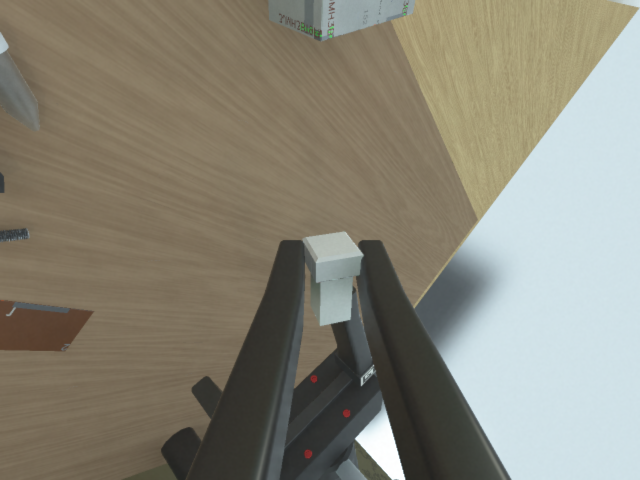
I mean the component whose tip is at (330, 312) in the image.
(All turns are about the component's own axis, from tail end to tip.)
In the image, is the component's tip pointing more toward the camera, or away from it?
away
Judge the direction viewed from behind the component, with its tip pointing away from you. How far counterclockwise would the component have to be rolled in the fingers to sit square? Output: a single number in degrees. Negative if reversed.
-17
